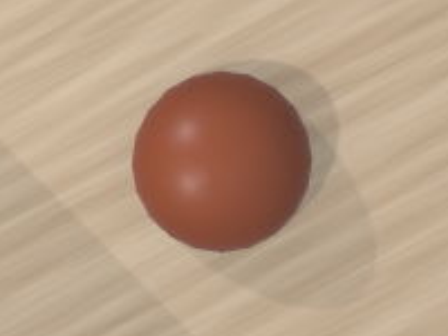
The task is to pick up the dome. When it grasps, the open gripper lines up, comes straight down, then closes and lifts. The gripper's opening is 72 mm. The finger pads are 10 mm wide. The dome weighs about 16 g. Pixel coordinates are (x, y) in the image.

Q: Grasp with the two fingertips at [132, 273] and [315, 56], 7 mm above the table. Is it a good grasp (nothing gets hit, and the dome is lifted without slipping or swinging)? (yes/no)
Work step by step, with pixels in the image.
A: Way in: clear.
The fingers overlap it by 17 mm from their tips.
Width at the pads: 43 mm
Once gripped, the pads press on it about 20° from head-on.
Weight: about 16 g
Center of mass: [219, 164], 1 mm horizontally from the middle of where it's gripped
The pads can hold that.
Answer: yes
